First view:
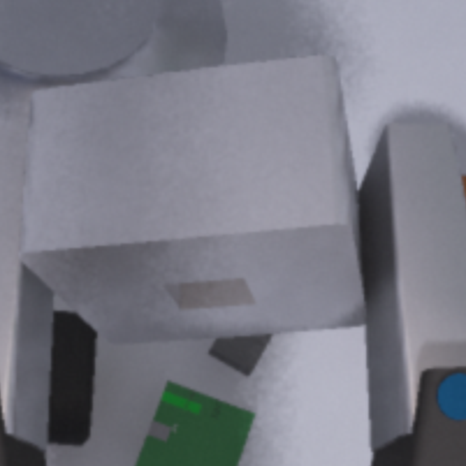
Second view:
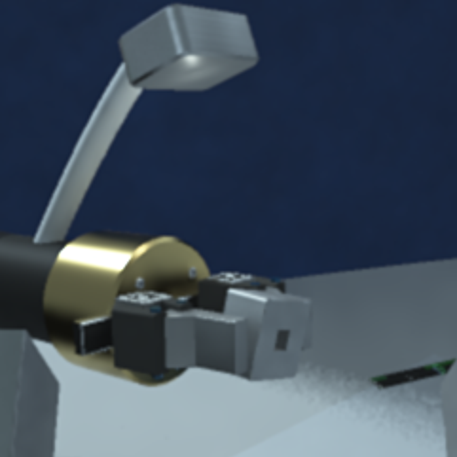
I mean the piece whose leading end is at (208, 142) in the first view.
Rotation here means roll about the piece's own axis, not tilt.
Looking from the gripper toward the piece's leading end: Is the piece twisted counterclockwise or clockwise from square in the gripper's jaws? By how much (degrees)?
12 deg counterclockwise

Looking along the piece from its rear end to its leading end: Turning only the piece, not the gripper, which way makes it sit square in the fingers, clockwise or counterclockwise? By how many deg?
12 deg clockwise

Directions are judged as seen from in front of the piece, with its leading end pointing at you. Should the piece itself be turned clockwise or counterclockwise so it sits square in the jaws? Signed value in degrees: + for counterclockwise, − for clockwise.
+12

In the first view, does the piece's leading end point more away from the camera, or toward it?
away
